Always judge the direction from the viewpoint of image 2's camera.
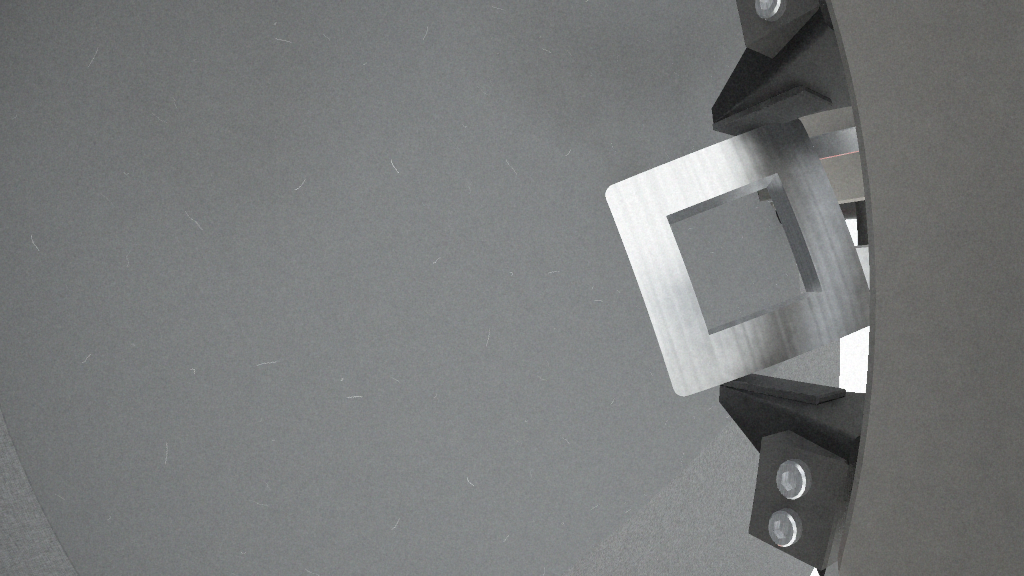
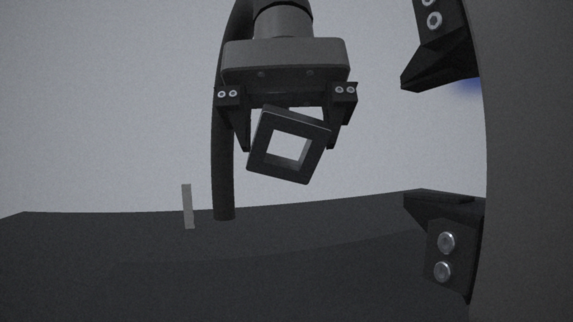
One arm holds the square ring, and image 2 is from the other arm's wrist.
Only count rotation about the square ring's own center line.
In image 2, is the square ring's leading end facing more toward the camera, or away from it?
toward
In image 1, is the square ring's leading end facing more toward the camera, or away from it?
away
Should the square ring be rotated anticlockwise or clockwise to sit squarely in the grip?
anticlockwise
